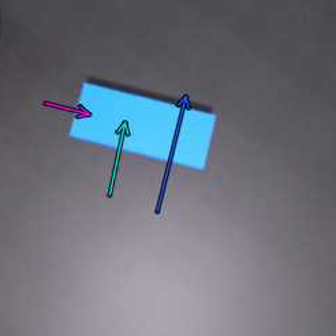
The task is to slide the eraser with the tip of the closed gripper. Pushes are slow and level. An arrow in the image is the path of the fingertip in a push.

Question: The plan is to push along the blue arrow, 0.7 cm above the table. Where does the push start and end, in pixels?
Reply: From (157, 212) to (185, 96)

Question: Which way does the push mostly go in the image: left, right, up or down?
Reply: up

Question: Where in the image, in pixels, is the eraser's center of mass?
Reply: (143, 127)

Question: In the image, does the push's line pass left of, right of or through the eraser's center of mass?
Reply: Right of it

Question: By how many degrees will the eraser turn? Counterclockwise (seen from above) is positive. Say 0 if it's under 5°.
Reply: 52
